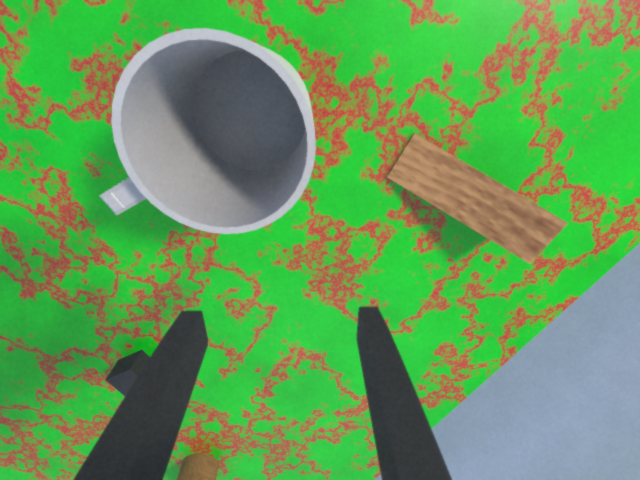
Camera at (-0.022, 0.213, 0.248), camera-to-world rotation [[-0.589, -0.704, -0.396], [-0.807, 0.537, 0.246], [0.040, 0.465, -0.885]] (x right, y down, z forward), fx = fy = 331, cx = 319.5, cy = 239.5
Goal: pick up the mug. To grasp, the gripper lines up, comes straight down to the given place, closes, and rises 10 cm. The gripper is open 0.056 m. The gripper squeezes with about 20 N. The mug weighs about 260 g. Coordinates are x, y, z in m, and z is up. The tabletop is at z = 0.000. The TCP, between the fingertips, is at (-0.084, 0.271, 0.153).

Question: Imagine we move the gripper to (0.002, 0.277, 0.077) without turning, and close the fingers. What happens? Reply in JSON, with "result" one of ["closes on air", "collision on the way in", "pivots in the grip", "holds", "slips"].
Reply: {"result": "holds"}

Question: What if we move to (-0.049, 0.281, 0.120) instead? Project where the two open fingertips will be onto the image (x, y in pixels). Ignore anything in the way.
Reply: (148, 230) and (282, 228)

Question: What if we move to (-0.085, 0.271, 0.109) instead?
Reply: (230, 263) and (345, 261)
